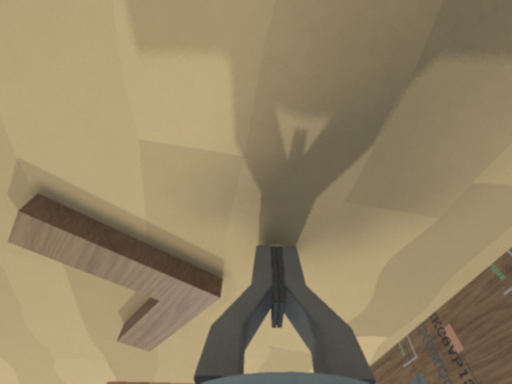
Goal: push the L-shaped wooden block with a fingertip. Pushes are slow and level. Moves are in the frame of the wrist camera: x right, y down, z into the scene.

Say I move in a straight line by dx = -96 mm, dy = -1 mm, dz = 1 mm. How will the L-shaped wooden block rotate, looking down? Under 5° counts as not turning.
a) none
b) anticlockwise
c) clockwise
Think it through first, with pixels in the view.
The push goes from (275, 259) to (96, 257).
In the view, it goes mostly left.
The center of mass is at (141, 288).
The push's line passes above the center of mass.
Pushing left, above the center of mass, turns it counterclockwise.
Answer: b

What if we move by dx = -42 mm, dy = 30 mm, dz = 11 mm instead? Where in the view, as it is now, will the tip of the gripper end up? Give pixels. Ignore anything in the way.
(200, 306)
